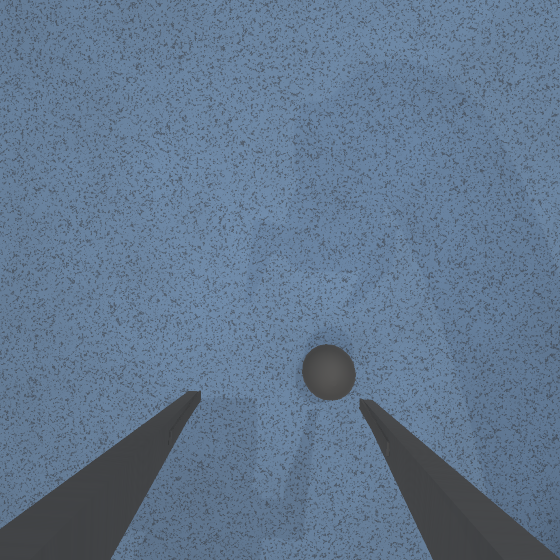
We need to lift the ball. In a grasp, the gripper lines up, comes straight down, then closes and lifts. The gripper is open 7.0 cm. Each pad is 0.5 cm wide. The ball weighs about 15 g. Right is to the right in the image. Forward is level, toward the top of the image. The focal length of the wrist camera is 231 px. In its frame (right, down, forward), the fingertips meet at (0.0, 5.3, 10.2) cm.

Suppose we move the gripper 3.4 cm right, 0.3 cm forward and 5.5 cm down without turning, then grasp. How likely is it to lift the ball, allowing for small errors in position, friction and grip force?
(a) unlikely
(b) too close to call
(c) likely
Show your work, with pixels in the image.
Open fingertips: (279, 350) and (383, 354)
Their height above the table: 2.1 cm
Way in: clear.
The fingers overlap it by 1.0 cm from their tips.
They only catch its edge, so the first finger pushes it aside.
Answer: a

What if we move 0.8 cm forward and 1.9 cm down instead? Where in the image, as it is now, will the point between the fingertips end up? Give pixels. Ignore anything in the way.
(280, 364)

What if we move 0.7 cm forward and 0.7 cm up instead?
(279, 390)

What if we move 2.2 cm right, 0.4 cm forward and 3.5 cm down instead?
(318, 361)

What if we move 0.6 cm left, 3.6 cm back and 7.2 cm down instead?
(273, 397)

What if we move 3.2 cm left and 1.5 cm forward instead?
(208, 364)

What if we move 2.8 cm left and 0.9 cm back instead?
(216, 419)
